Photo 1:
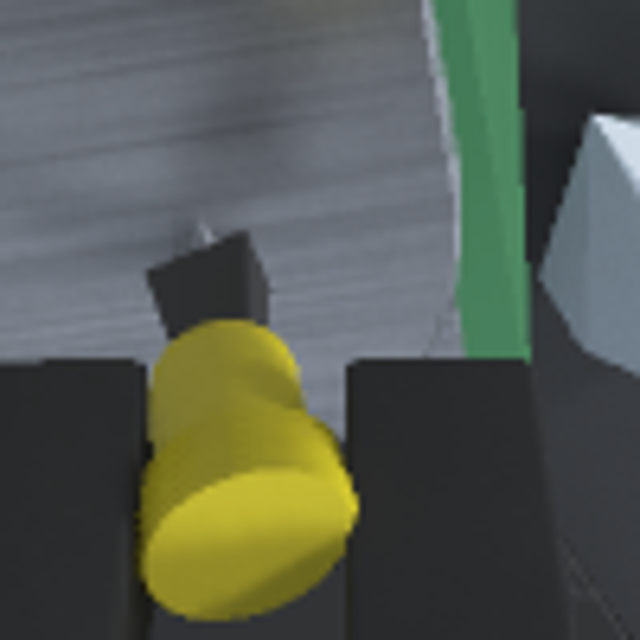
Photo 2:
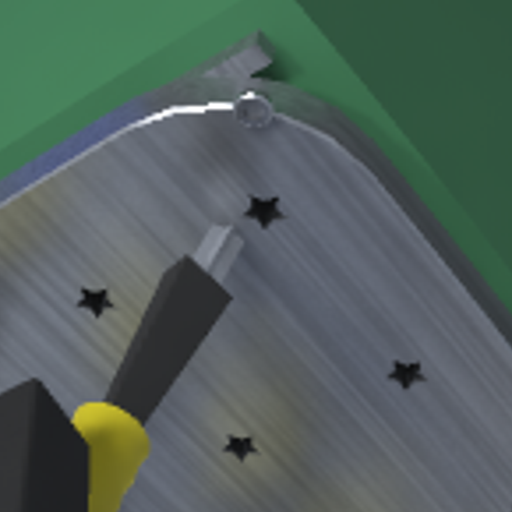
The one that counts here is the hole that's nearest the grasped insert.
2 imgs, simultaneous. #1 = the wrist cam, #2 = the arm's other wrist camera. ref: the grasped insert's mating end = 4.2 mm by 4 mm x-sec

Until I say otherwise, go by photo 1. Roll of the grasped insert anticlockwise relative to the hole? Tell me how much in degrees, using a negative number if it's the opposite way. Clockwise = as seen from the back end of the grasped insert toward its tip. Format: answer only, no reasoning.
+12
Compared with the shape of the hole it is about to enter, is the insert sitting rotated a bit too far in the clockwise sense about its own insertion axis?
No
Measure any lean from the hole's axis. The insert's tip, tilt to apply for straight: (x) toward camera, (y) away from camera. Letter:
x
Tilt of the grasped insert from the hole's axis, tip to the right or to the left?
Left
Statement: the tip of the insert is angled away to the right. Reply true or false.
false
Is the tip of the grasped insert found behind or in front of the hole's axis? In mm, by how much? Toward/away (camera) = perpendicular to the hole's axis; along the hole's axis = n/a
5.0 mm in front
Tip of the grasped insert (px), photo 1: (203, 247)
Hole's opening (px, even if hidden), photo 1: (220, 314)
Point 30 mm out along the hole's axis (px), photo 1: (179, 514)
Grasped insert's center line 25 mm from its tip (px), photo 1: (216, 341)
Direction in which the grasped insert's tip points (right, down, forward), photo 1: [-0.08, -0.31, 0.95]
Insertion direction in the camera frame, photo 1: [0.04, -0.46, 0.89]
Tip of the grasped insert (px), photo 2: (227, 236)
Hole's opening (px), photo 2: (264, 211)
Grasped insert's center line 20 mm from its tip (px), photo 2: (165, 341)
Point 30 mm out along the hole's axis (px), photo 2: (229, 391)
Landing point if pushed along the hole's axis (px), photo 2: (227, 231)
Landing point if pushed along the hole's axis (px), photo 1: (204, 243)
